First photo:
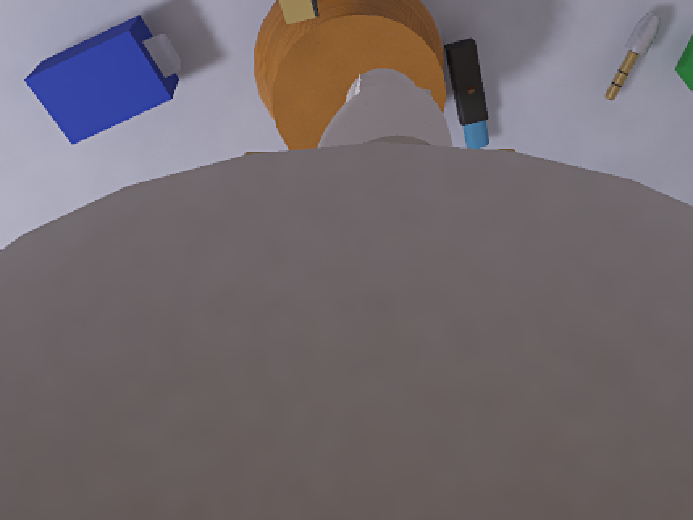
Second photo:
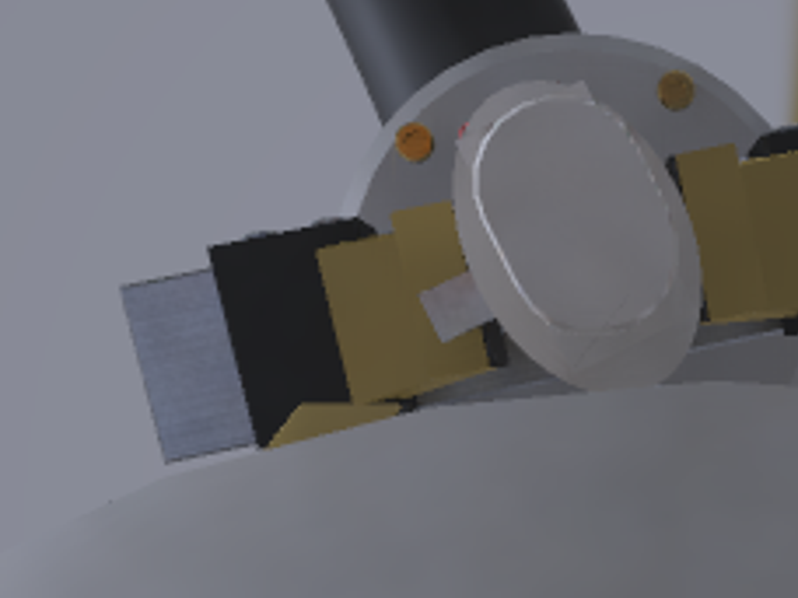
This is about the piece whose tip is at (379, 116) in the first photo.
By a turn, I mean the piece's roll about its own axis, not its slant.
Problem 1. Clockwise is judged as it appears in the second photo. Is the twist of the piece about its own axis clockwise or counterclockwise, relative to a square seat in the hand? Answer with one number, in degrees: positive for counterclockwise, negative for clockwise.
14

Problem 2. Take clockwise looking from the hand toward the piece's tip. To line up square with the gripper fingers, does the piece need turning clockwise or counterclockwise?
counterclockwise

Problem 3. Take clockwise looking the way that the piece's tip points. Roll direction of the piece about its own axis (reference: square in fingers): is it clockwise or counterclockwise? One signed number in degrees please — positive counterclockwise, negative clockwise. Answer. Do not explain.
-14
